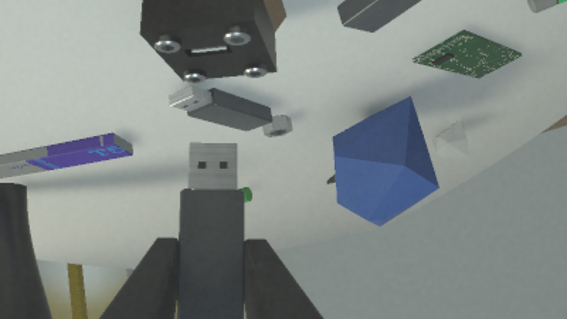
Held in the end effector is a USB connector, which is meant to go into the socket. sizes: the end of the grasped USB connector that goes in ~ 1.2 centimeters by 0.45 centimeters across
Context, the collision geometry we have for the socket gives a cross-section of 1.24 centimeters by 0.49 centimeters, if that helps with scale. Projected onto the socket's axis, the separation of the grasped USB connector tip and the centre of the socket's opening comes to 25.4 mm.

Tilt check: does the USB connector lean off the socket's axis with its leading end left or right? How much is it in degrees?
right, 0.6°
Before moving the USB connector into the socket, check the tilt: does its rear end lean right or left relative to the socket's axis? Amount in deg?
left, 0.6°
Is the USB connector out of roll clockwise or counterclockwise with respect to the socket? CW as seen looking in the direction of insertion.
clockwise
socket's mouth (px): x=208, y=51
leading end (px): x=213, y=145
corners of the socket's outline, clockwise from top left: x=183, y=50, x=228, y=45, x=232, y=52, x=188, y=57
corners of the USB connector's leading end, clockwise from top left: x=188, y=142, x=237, y=143, x=236, y=147, x=189, y=147
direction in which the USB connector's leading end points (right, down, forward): [0.02, -0.90, 0.43]
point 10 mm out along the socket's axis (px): x=207, y=86
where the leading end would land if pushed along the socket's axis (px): x=213, y=52
